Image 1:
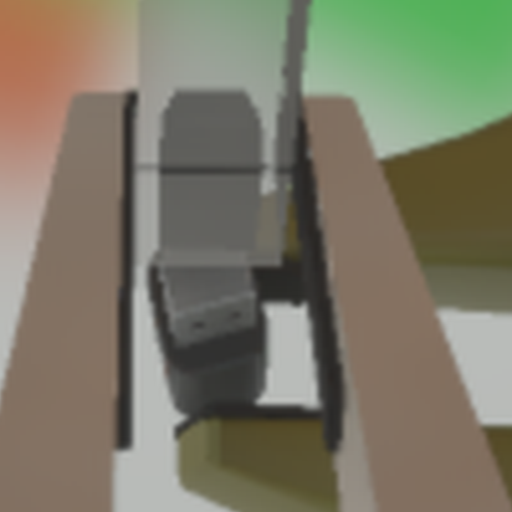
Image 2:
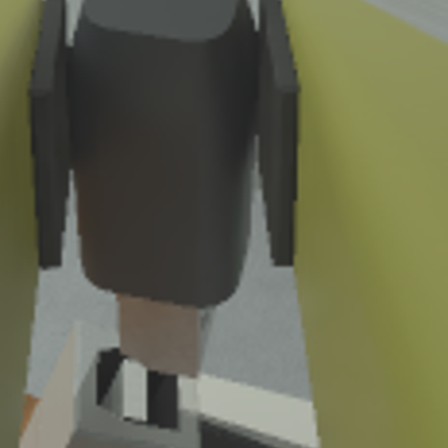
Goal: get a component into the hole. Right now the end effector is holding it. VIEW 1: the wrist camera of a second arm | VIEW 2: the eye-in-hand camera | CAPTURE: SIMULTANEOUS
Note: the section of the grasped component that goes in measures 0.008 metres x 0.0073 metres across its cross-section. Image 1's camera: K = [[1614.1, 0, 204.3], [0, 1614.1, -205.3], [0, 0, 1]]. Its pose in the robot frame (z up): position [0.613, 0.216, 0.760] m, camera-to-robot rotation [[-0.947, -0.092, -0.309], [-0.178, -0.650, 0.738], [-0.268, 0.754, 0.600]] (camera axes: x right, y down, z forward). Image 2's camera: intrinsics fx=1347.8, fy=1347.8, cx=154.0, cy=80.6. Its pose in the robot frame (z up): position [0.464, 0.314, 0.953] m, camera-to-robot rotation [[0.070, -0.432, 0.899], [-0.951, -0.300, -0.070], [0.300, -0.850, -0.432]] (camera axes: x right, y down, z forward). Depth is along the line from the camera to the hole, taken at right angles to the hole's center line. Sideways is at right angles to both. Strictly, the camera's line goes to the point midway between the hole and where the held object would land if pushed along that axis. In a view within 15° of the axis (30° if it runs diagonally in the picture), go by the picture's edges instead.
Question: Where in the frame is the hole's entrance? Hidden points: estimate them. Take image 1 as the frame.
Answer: (205, 212)

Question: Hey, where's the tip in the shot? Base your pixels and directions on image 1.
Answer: (204, 266)

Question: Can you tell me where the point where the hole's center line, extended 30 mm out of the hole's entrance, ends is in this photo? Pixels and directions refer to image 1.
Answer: (193, 395)

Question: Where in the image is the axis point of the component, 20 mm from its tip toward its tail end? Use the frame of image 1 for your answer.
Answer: (208, 321)

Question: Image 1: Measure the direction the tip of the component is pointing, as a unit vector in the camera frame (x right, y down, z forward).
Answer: [-0.02, -0.53, -0.85]

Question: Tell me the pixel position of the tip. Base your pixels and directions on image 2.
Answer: (167, 335)

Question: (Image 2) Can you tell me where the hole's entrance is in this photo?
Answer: (138, 384)

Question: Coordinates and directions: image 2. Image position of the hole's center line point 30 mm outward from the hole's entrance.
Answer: (255, 165)

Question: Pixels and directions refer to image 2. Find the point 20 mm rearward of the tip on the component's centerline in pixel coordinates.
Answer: (165, 188)

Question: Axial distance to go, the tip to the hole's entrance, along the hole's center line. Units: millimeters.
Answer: 8 mm

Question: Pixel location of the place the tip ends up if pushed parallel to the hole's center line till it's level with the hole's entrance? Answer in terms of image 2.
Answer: (139, 386)

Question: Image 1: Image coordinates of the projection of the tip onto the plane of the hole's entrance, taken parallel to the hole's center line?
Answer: (207, 213)

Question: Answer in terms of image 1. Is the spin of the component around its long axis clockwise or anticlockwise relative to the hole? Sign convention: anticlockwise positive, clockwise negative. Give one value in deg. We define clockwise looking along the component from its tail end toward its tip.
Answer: -14

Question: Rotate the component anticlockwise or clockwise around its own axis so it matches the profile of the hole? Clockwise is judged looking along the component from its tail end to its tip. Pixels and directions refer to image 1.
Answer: anticlockwise

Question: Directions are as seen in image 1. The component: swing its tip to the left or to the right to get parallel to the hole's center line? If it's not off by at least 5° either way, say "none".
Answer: none

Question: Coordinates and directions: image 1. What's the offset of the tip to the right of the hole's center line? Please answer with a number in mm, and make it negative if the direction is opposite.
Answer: 0

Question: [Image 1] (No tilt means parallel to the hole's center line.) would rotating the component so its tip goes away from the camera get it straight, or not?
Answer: yes

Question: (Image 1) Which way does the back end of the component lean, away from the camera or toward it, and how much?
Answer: Away from the camera, 20 degrees.
